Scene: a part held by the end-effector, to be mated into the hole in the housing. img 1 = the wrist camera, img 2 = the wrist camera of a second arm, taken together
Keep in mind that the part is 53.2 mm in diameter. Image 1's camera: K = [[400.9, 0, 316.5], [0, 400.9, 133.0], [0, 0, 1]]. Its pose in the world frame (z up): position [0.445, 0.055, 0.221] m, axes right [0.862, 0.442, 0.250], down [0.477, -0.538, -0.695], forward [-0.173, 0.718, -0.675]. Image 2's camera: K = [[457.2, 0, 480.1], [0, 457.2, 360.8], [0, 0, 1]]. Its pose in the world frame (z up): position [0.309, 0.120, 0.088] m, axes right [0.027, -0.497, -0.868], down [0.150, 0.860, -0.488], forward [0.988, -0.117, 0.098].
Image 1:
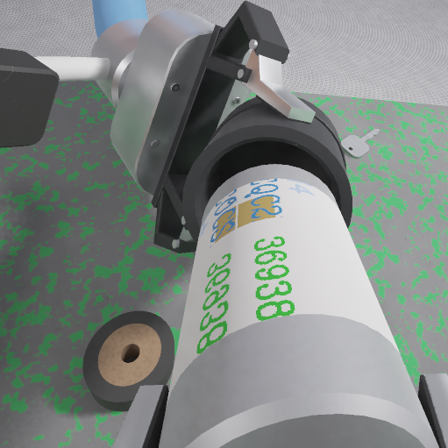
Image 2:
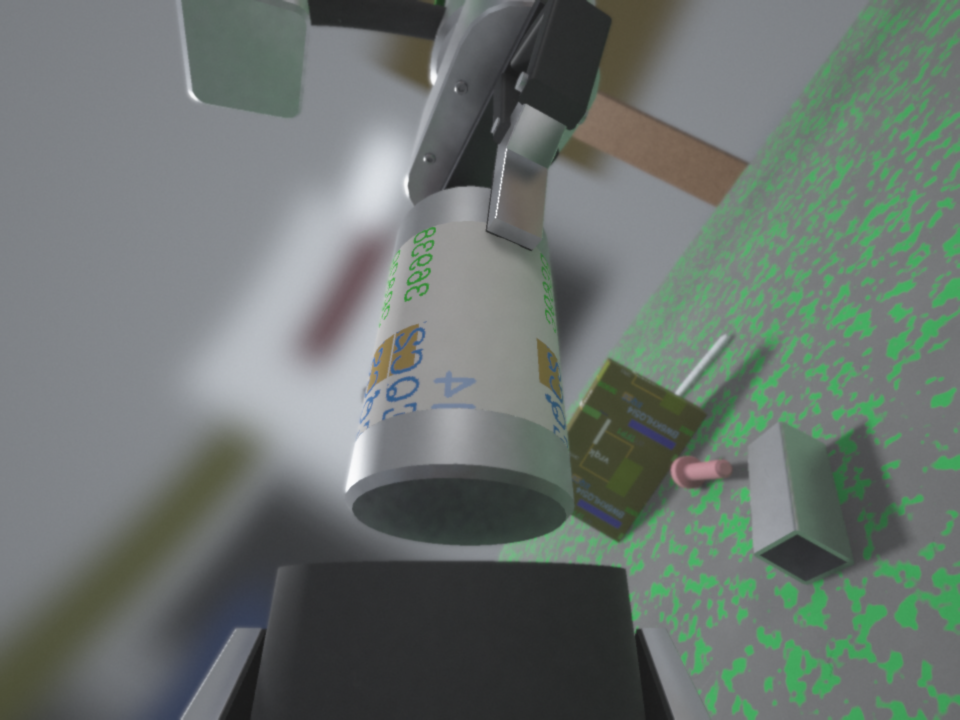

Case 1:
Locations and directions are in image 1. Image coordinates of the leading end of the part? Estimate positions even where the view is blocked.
(272, 224)

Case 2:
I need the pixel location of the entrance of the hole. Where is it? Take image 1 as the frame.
(268, 207)

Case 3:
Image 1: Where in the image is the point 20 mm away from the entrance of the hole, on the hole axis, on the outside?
(263, 230)

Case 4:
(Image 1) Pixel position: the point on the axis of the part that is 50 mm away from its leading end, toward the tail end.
(283, 322)

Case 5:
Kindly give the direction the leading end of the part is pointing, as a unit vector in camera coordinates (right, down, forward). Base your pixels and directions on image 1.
[-0.16, -0.34, 0.93]

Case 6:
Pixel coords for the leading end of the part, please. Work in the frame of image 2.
(459, 518)

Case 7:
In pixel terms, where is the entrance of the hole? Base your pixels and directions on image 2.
(455, 571)

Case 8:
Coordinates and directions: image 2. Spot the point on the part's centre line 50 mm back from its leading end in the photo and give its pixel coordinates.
(467, 348)

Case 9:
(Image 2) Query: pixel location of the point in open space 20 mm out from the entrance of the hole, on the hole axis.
(457, 478)

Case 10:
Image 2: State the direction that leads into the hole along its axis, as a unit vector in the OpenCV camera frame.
[0.00, 0.89, -0.46]

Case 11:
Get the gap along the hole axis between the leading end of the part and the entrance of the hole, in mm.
11.4 mm

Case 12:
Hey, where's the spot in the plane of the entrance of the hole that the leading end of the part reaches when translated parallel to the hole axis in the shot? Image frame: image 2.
(458, 572)

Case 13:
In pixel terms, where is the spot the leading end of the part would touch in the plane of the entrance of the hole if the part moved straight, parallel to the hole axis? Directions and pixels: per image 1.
(274, 211)

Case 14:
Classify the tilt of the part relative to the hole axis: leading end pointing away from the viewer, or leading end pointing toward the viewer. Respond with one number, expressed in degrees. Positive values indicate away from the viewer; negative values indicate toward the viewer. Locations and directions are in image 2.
-9

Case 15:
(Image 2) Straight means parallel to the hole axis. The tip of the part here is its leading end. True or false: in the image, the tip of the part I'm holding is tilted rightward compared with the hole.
False

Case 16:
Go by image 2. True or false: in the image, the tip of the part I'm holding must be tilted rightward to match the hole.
True

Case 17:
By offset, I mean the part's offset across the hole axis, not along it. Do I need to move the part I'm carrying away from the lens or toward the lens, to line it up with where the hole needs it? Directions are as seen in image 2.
I need to move it toward the lens.

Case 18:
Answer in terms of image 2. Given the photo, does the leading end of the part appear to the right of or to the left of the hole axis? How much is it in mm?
Right, 0.7 mm

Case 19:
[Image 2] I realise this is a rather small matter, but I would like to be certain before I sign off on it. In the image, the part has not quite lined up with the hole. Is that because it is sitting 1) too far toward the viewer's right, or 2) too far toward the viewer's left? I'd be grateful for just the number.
1

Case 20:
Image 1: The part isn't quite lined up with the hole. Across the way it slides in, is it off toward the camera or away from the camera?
away

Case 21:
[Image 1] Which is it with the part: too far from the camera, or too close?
Too far from the camera, 1.3 mm.
